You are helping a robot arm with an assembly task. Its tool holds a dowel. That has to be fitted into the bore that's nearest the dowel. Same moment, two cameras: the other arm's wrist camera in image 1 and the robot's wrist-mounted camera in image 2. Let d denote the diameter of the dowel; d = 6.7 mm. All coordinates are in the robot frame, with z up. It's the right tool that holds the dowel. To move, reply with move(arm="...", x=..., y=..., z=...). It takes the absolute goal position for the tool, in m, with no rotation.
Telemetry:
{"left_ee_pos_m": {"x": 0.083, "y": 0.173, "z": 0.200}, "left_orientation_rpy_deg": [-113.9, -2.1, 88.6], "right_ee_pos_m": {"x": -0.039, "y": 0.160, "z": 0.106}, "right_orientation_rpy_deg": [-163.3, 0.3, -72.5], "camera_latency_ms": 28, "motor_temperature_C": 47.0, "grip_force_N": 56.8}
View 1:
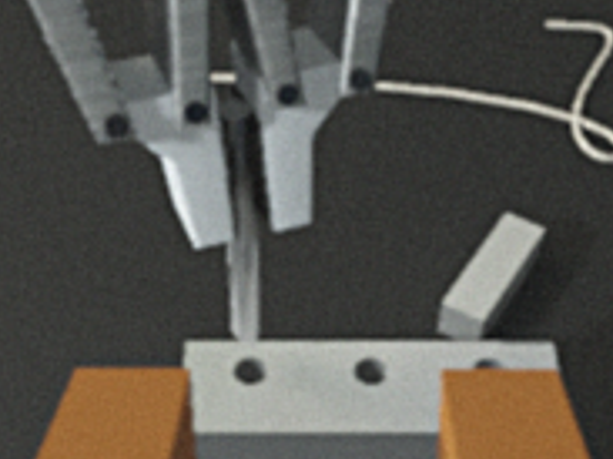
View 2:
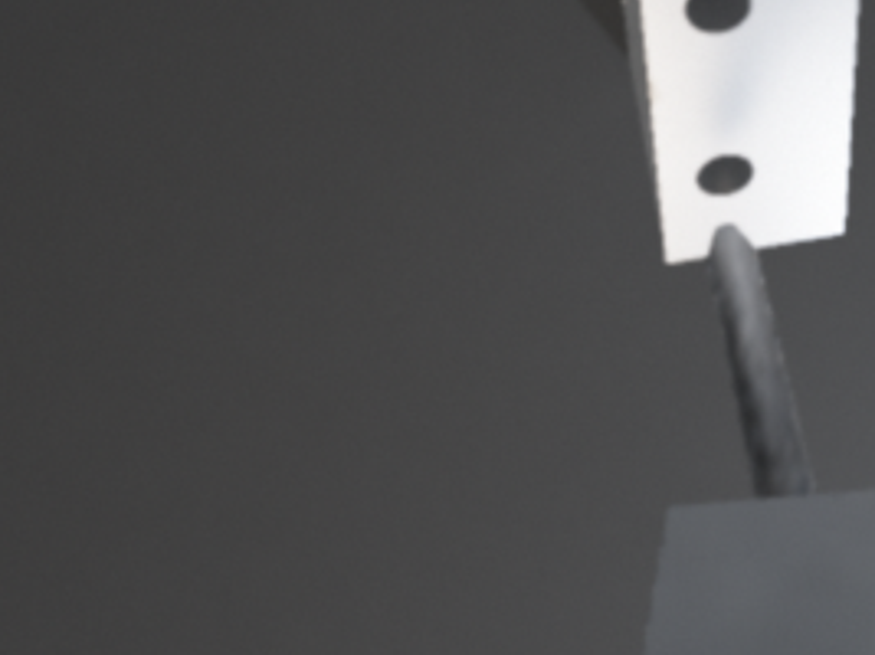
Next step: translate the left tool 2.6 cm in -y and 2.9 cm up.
move(arm="left", x=0.083, y=0.147, z=0.229)
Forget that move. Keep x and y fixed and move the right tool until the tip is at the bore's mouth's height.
move(arm="right", x=-0.039, y=0.160, z=0.096)
